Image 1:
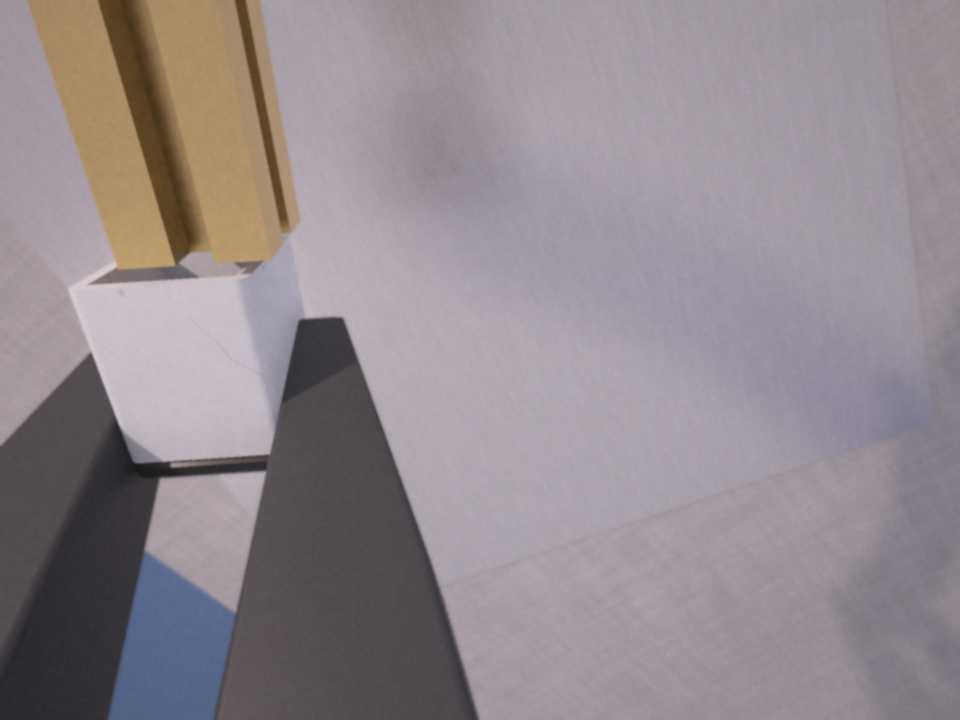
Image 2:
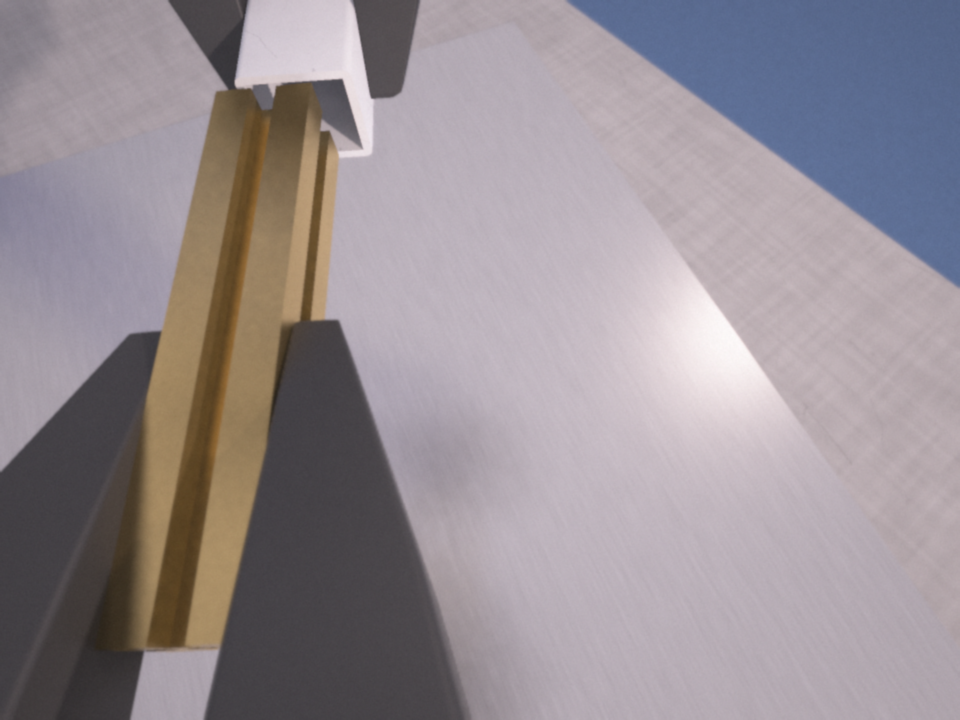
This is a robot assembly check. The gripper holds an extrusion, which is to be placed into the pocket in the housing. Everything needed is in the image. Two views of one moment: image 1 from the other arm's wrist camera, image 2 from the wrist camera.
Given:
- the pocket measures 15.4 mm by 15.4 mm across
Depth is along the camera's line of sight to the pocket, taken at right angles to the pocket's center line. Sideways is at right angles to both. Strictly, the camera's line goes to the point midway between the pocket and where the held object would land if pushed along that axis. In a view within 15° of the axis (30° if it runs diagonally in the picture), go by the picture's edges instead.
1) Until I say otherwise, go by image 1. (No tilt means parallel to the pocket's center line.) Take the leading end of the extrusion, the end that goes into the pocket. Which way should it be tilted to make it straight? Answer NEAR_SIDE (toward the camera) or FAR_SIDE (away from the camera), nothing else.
NEAR_SIDE
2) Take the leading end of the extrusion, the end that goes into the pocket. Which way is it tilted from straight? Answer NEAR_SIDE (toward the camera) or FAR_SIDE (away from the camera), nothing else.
FAR_SIDE
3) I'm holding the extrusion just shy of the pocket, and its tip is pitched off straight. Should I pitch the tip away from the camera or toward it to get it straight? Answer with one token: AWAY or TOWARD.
TOWARD
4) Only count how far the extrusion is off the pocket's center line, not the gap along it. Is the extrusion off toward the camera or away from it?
toward
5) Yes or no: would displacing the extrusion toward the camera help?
No
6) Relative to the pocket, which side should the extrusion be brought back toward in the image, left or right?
Left
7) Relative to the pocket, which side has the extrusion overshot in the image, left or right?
Right
